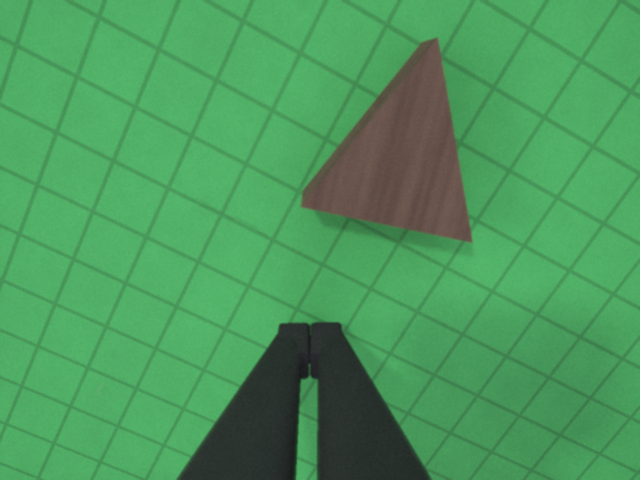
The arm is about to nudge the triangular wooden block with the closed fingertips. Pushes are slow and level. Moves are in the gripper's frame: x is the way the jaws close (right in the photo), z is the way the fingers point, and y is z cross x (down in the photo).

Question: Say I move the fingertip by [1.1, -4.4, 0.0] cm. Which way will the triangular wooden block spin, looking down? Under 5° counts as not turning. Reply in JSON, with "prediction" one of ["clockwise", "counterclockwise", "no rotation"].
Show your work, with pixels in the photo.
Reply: The push goes from [310, 335] to [348, 178].
In the photo, it goes mostly up.
The center of mass is at [397, 160].
The push's line passes left of the center of mass.
Pushing up, left of the center of mass, turns it clockwise.
Answer: {"prediction": "clockwise"}
